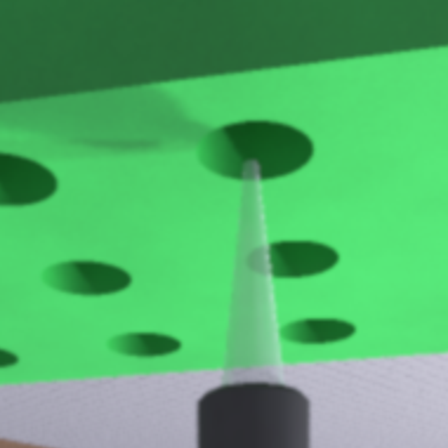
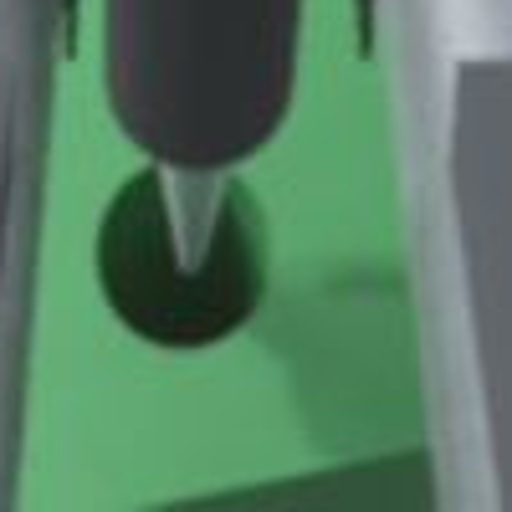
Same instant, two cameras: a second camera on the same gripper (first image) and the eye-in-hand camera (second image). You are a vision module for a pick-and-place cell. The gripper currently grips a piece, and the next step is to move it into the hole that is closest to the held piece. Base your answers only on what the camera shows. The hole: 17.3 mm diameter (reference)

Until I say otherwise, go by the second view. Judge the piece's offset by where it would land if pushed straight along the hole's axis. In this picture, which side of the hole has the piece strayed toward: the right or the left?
It has strayed toward the right.
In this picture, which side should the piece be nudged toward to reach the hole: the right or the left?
It should be nudged toward the left.
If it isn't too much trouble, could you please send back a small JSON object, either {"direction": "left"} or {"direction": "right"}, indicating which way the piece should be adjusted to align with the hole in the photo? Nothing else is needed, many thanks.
{"direction": "left"}
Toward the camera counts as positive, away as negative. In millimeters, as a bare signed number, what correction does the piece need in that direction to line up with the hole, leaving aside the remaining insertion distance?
-2.2
